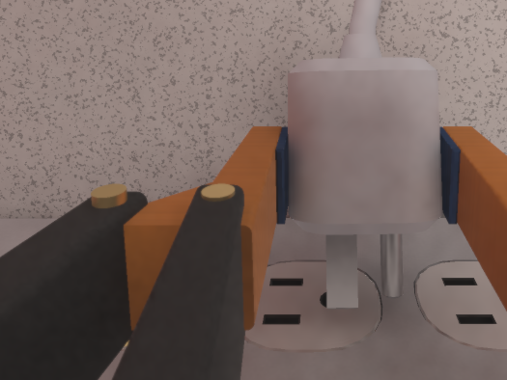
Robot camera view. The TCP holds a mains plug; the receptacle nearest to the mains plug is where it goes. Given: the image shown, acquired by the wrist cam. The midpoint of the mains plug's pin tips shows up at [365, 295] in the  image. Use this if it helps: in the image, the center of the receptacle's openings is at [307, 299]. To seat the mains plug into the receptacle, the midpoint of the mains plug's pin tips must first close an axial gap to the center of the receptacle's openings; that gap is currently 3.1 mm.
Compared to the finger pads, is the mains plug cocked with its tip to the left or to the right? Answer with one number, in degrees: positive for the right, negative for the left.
1
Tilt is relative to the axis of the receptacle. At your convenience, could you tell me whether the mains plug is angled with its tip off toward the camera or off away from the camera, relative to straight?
Toward
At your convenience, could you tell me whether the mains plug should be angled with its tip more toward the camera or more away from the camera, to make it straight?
Away
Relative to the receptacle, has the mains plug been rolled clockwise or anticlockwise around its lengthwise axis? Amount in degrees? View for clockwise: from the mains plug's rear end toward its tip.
0°
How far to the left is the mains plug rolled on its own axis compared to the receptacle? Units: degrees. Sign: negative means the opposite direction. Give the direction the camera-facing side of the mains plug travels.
0
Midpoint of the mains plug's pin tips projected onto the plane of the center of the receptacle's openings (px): [365, 308]
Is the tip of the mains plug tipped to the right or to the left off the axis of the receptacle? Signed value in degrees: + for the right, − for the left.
1
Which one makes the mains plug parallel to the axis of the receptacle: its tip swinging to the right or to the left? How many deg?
1° left
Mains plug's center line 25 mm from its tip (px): [362, 177]
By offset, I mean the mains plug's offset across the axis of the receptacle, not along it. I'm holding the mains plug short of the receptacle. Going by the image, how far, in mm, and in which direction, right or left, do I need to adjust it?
13 mm, left
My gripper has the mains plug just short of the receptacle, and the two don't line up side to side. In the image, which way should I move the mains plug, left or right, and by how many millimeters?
Left, 13 mm
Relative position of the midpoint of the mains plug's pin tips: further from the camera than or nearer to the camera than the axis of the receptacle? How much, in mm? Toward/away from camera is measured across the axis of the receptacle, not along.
3 mm nearer
